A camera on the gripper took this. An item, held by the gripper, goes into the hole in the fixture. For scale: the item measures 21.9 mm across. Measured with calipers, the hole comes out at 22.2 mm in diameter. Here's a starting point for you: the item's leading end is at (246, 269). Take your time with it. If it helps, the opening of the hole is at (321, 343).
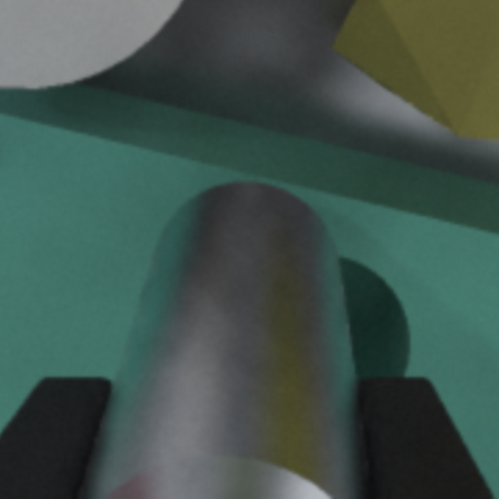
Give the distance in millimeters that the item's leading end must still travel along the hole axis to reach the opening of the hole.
8 mm
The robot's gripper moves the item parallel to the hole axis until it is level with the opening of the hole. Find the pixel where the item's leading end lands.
(248, 242)
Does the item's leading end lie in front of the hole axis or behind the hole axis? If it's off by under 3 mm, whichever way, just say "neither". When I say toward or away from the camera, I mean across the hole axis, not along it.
in front
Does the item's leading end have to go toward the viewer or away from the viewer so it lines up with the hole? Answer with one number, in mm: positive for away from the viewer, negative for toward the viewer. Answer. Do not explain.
13
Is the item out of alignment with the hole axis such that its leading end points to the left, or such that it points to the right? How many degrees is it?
0.0 deg
